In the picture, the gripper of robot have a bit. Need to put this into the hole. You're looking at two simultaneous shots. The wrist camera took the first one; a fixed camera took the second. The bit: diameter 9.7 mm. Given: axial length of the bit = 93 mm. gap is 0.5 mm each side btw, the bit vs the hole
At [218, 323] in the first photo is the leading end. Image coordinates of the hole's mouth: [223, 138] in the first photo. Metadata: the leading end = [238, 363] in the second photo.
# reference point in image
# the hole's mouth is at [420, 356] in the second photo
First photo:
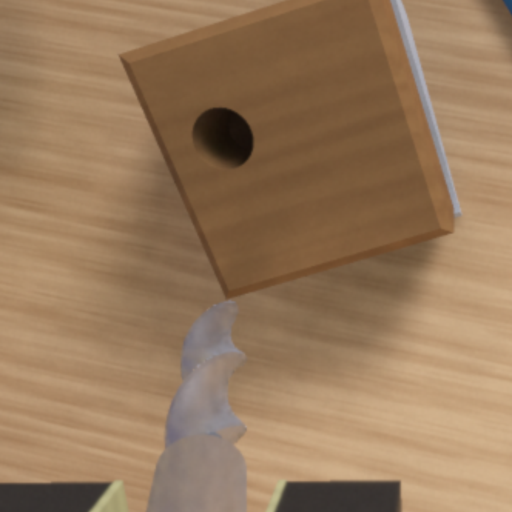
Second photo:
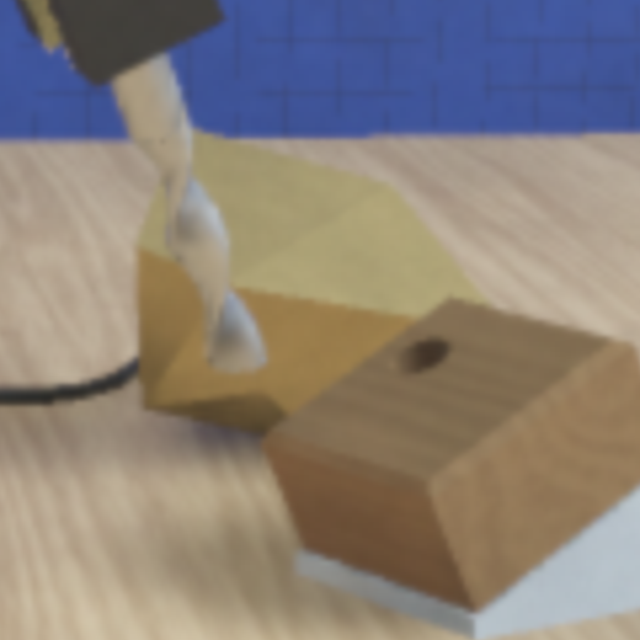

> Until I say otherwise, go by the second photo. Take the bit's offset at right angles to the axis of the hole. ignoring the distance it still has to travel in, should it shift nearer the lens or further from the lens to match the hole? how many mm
further from the lens, 6.4 mm

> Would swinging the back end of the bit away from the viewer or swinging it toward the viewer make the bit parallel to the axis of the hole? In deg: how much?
Away, 14 degrees

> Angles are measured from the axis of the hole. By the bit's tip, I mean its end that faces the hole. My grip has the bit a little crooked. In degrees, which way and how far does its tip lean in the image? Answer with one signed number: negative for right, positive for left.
3°

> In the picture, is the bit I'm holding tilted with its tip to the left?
Yes

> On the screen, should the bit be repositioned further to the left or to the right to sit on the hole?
It should be repositioned further to the right.

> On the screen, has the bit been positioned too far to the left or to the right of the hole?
It has been positioned too far to the left.
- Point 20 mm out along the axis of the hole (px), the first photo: [186, 154]
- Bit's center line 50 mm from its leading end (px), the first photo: [202, 464]
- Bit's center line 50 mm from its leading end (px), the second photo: [160, 131]
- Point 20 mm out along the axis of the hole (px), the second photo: [381, 257]
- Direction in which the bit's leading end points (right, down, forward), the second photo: [0.32, 0.67, 0.67]
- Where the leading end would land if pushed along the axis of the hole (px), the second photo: [269, 437]
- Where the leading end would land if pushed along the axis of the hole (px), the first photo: [240, 296]
